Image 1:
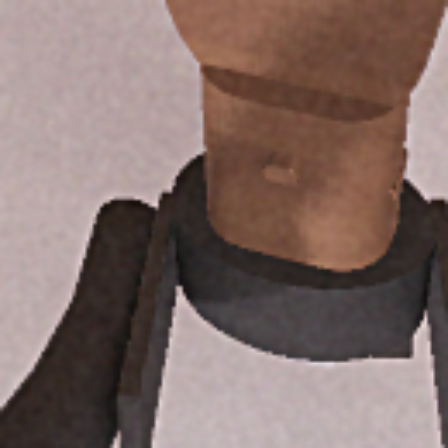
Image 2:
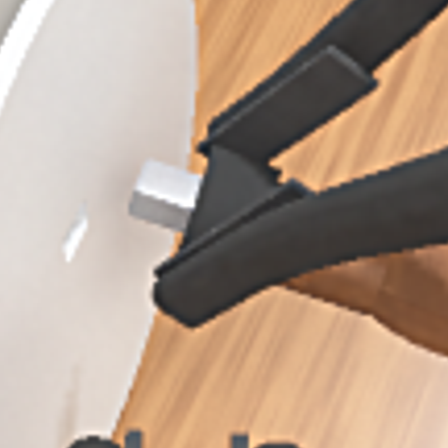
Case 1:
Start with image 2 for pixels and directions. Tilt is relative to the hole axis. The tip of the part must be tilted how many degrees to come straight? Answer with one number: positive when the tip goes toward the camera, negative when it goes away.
-14°

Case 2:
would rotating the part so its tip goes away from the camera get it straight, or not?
yes

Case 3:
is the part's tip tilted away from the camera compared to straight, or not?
no

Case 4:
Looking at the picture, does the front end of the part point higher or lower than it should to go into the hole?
higher

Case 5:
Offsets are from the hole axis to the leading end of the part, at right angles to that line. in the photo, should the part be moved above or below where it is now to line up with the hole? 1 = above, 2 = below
2

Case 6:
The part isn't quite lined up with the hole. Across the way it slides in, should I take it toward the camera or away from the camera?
toward
